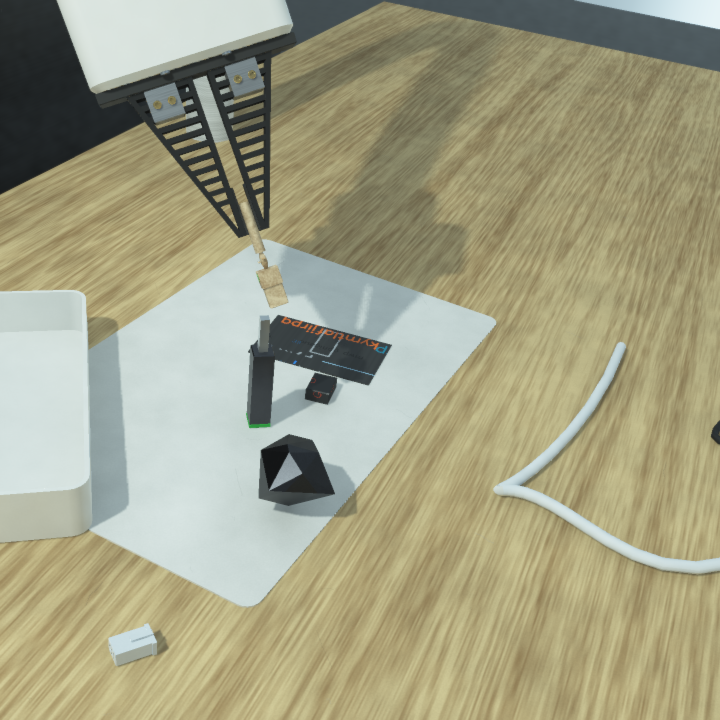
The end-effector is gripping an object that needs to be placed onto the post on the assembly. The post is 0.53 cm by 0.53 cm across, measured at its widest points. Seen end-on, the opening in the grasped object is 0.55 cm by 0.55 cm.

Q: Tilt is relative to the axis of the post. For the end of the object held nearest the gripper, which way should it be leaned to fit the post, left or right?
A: right

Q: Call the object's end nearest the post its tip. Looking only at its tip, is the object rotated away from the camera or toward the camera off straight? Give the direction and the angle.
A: Toward the camera, 23°

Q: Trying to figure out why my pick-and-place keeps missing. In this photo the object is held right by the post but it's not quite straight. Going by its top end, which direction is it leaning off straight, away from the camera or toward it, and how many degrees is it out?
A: Away from the camera, 23°

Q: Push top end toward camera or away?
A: toward

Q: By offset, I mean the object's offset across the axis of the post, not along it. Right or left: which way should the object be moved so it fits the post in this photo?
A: left

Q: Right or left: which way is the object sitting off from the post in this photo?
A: right

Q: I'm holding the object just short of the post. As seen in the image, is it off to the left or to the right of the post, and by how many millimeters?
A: To the right, 7.6 mm
